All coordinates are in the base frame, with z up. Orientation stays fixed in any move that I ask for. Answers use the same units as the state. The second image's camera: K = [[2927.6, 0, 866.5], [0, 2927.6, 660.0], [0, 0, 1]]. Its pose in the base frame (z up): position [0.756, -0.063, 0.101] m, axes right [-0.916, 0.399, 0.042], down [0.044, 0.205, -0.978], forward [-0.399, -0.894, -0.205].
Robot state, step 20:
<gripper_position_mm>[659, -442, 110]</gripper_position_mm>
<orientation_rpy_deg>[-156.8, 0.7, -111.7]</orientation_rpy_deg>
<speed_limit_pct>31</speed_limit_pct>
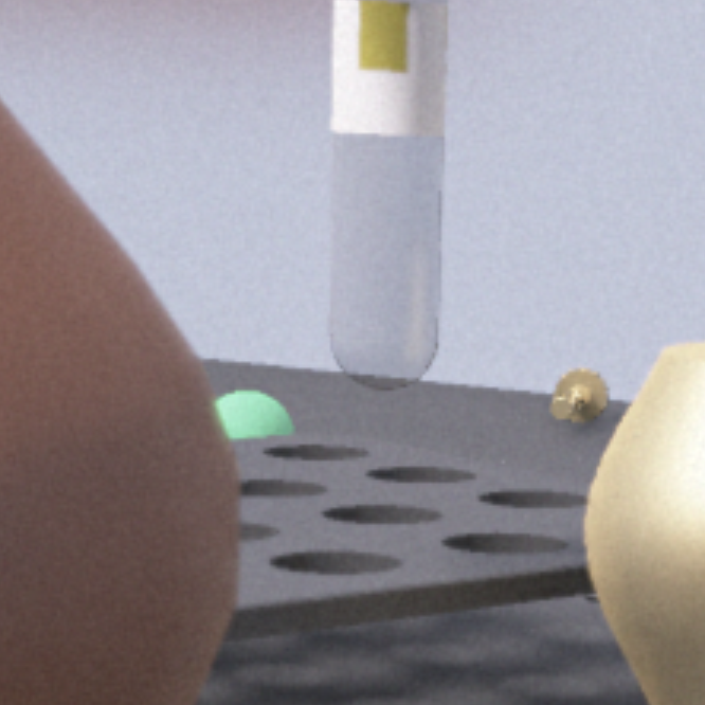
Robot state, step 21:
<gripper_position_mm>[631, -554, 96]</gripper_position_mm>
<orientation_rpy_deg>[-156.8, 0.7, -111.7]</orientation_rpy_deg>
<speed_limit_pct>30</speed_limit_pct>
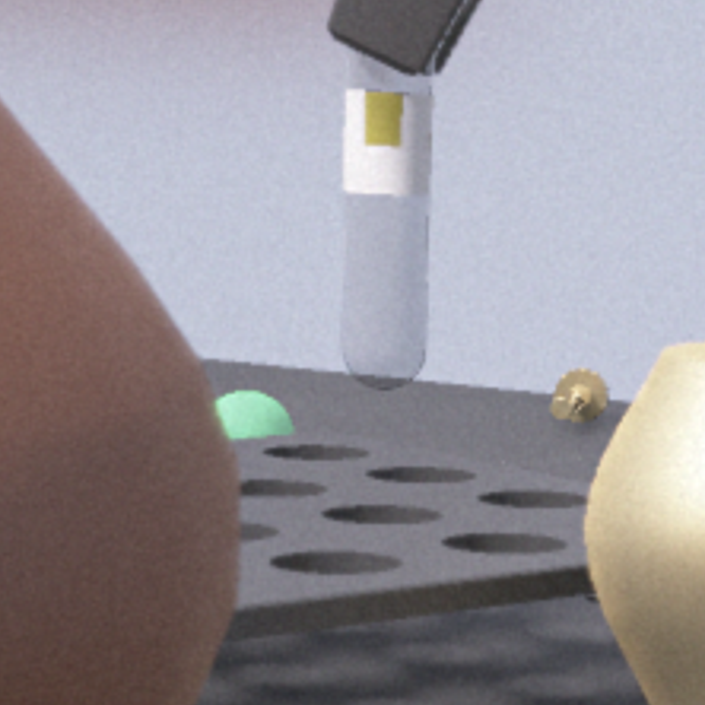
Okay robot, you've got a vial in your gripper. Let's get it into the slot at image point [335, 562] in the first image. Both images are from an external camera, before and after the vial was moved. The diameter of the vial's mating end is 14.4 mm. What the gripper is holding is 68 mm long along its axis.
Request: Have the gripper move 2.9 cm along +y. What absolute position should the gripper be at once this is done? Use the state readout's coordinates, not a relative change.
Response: [631, -525, 96]
